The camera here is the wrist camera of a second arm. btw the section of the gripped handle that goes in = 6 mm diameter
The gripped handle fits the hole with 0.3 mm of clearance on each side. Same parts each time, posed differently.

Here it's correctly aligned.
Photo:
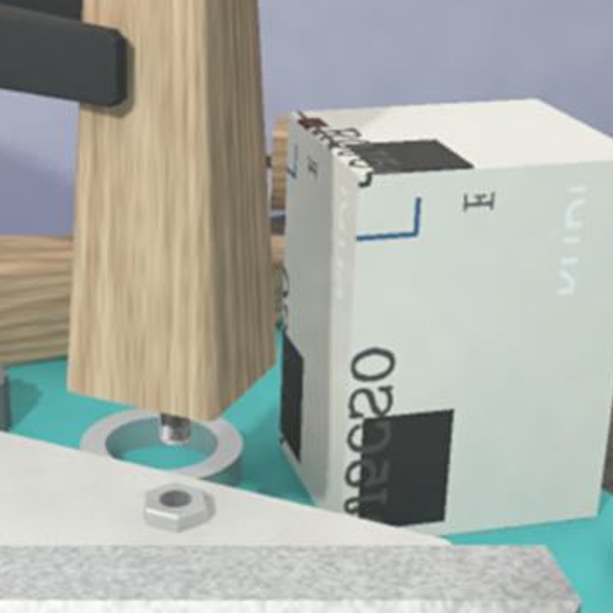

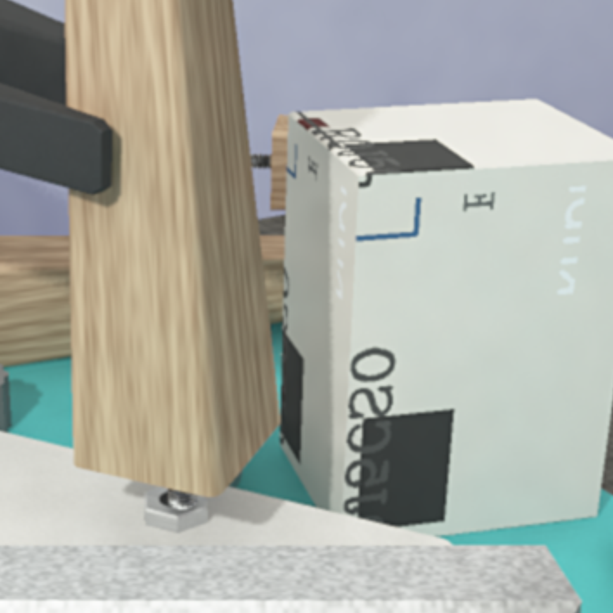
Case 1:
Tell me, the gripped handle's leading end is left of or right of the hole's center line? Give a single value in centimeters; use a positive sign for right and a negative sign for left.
0.1
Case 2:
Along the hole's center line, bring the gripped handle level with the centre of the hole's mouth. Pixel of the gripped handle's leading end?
(183, 502)
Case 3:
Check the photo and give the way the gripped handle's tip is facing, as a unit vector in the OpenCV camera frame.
[0.04, 0.89, 0.44]

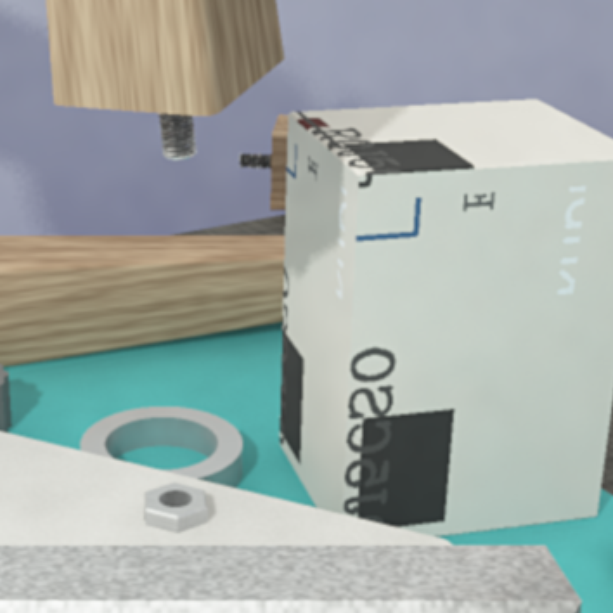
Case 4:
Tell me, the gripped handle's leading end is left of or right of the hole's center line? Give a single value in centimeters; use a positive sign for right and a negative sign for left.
0.1
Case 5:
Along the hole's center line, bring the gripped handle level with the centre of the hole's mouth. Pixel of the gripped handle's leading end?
(181, 499)
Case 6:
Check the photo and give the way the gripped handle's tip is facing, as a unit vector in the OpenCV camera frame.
[0.09, 0.87, 0.49]

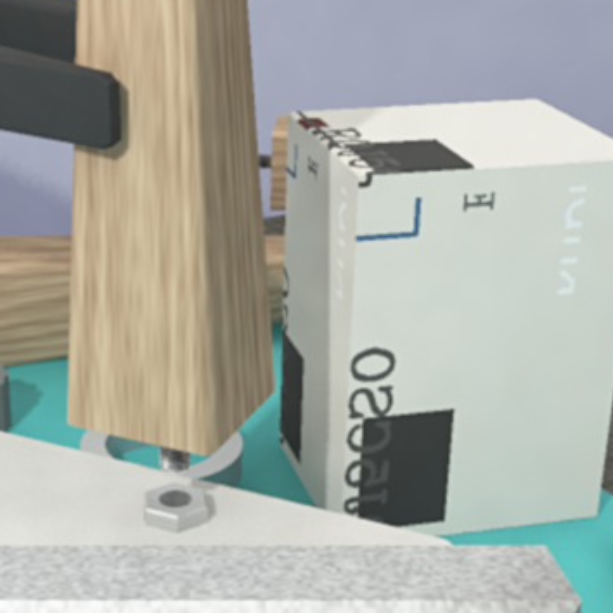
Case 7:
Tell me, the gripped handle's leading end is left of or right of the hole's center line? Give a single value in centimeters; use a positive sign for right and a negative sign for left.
0.0
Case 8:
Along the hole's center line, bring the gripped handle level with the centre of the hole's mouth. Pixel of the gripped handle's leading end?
(175, 498)
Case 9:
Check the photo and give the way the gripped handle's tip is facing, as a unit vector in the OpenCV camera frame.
[0.01, 0.91, 0.41]
